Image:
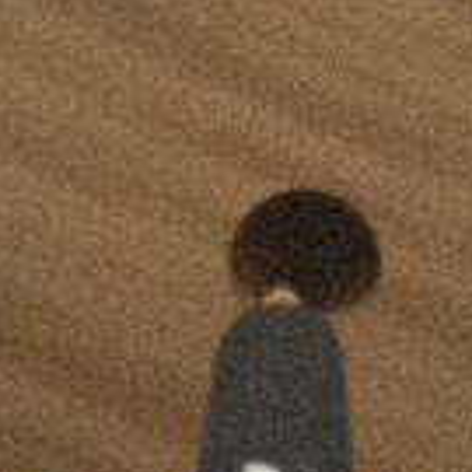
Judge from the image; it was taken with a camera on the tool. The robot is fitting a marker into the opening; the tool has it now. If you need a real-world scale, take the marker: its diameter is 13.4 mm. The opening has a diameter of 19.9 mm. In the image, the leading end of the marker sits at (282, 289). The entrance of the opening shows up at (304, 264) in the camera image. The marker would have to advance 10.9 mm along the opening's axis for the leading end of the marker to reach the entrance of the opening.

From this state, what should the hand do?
Swing the marker's back end 5° left and 2° up in the image, pivoting on its leading end. Then guide it straight in.
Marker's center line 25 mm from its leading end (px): (279, 358)
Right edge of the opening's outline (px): (381, 265)
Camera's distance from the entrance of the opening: 18.2 cm
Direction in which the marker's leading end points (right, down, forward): [-0.05, -0.26, 0.96]
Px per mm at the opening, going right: 7.7
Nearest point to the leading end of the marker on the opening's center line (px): (297, 285)
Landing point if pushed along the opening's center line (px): (290, 267)
